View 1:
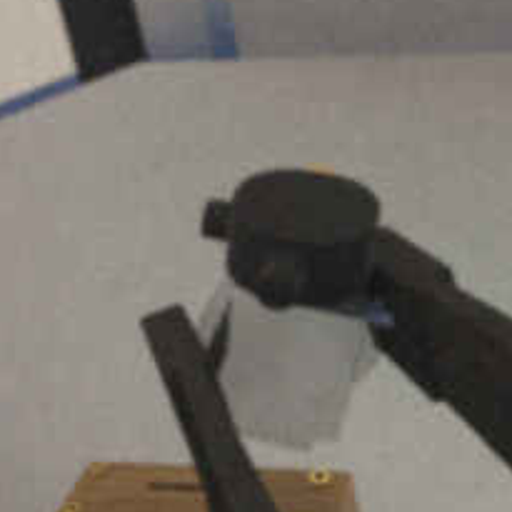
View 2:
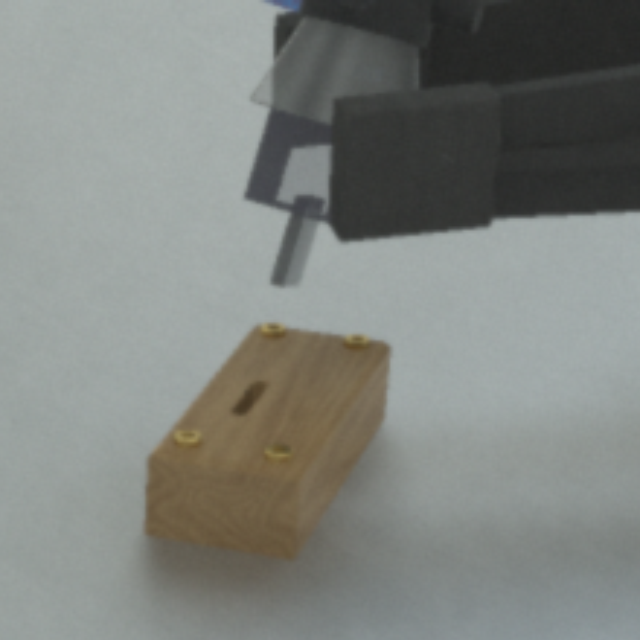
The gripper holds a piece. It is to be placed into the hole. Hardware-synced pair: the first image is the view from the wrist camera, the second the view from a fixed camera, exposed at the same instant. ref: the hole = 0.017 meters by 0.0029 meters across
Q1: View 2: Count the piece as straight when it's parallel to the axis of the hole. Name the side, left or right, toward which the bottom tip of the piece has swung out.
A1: left

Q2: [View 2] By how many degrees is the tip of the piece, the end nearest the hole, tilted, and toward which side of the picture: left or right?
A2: 13° to the left

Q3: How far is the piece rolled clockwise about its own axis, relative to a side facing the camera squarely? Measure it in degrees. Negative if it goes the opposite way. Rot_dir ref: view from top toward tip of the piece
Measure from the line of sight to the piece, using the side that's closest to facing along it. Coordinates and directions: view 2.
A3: 12

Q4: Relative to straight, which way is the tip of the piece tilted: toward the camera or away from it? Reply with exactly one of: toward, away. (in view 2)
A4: toward

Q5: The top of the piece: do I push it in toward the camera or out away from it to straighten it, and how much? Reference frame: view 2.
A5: In toward the camera, 15 degrees

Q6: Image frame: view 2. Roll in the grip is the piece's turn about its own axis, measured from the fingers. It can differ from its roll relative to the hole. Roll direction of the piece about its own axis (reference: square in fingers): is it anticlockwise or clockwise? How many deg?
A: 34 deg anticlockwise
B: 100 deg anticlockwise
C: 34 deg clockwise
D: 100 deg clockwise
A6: C

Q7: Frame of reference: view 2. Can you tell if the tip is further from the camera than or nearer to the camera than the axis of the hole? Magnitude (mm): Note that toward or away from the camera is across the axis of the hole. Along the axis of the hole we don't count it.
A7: 24 mm further

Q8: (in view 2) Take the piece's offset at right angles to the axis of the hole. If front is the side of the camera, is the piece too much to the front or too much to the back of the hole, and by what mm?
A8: Too much to the back, 24 mm.
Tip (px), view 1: (273, 440)
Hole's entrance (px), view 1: (181, 486)
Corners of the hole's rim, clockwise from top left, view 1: (150, 481), (216, 484), (212, 492), (146, 488)
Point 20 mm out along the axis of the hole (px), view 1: (161, 415)
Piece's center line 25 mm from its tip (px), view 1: (284, 355)
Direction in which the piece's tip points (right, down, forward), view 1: [0.07, 0.78, 0.62]
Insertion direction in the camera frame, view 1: [0.28, 0.89, 0.37]
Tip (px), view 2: (284, 284)
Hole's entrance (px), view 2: (249, 397)
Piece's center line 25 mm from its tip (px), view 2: (324, 152)
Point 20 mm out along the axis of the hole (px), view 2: (256, 292)
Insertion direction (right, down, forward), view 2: [0.02, 0.87, 0.50]
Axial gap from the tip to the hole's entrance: 13 mm
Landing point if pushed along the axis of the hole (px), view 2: (280, 349)
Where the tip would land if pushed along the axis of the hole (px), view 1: (284, 489)

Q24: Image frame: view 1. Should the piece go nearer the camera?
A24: No

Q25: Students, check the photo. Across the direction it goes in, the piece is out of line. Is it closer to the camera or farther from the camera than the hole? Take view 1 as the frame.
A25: Closer

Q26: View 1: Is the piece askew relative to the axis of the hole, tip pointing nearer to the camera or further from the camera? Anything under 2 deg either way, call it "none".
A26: Further
